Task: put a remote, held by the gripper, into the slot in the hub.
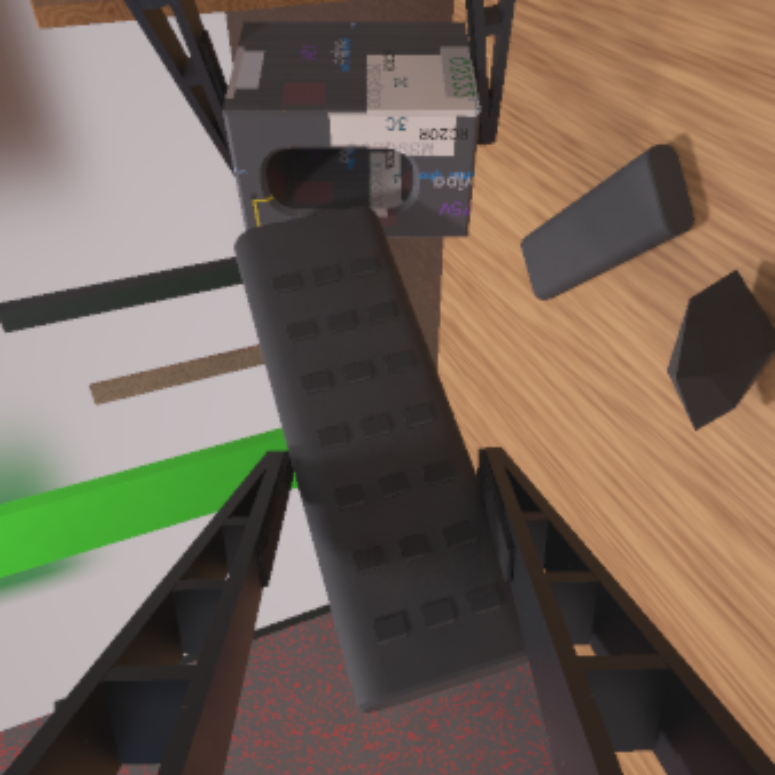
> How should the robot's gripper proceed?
Swing the remote's tail end 17° left and 10° towards the camera, pivoting on its tip. Move the remote 6.5 mm right and 4.8 mm towards the camera. Then guide it straight in.
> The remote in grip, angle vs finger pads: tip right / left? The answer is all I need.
Left
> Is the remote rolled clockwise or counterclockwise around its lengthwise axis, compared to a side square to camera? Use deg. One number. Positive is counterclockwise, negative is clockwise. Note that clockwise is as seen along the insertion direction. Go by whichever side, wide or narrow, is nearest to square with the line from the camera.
-8
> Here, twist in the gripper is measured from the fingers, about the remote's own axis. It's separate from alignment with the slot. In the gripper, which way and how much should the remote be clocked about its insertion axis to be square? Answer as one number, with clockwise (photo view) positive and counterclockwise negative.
-2°
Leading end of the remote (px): (307, 237)
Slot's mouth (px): (340, 182)
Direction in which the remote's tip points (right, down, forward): [-0.30, -0.87, 0.40]
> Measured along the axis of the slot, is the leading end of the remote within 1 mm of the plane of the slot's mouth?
No
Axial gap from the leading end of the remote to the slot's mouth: 14.8 mm
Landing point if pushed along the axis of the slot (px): (310, 198)
